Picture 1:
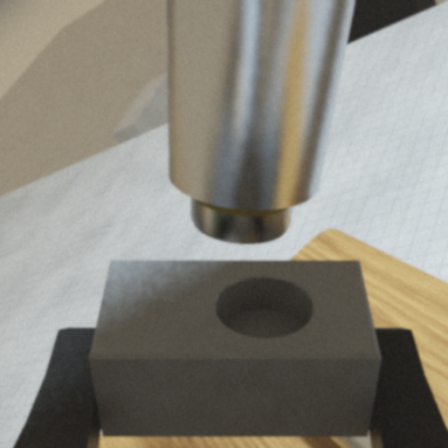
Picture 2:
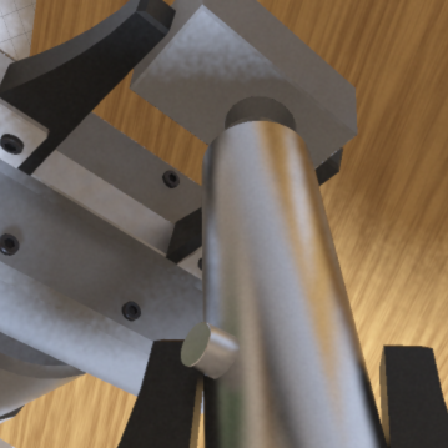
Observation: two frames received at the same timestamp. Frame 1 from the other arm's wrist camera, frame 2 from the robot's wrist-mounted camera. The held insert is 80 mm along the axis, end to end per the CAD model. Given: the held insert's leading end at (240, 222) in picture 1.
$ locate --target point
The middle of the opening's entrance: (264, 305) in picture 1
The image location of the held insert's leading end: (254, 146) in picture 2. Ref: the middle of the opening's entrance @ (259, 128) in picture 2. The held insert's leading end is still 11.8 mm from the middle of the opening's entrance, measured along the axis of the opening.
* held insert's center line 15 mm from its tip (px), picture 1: (250, 111)
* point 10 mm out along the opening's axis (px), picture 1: (266, 246)
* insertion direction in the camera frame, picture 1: [0.00, 0.75, 0.66]
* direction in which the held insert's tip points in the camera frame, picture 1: [-0.08, 0.81, 0.58]
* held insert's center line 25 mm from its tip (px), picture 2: (266, 240)
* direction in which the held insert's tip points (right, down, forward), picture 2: [-0.11, -0.79, 0.60]
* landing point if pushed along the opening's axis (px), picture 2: (257, 107)
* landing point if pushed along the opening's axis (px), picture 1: (239, 291)
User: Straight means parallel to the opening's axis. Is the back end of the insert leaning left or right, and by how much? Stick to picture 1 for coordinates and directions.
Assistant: Right, 4°
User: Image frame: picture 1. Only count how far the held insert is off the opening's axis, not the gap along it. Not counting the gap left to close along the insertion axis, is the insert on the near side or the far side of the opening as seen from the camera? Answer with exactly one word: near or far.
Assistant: far
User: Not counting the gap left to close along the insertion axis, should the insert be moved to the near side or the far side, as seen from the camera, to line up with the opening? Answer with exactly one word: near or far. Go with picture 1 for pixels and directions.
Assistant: near
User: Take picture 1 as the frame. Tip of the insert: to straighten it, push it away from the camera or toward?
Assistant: Away
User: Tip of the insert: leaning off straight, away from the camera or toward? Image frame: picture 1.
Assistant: Toward
